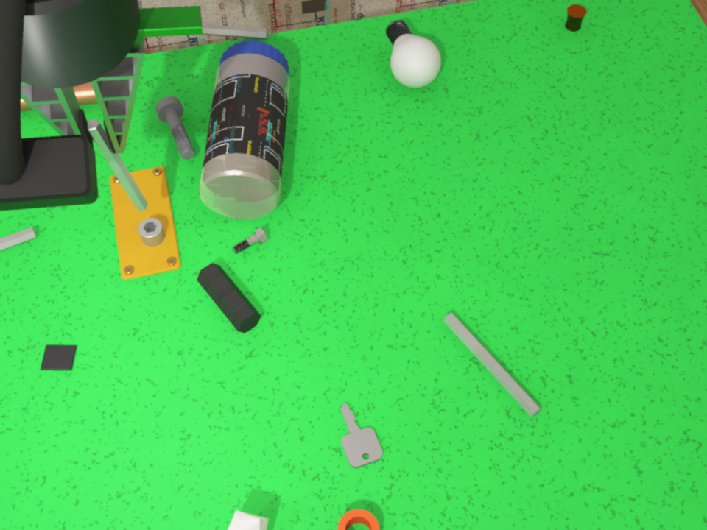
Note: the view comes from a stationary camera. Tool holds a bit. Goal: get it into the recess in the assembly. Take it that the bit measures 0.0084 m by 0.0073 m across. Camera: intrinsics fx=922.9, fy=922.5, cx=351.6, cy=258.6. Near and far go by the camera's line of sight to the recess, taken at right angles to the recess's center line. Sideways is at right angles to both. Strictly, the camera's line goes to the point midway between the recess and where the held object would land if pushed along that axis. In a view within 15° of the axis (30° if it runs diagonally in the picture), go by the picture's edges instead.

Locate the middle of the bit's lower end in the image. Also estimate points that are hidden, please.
[142, 206]

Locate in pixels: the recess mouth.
[150, 227]

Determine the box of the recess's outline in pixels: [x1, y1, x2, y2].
[143, 221, 156, 232]

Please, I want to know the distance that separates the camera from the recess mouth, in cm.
61.8 cm

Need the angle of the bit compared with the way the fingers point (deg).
18 deg

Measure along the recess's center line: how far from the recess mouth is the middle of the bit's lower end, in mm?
26.9 mm

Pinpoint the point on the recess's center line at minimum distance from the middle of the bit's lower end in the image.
[141, 202]

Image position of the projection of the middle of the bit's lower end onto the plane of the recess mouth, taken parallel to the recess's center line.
[150, 230]

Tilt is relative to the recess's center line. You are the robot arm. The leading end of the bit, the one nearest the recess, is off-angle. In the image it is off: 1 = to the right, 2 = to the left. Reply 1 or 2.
1

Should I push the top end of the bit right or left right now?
Right

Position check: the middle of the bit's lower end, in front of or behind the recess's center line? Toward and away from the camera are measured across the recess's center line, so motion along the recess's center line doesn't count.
in front
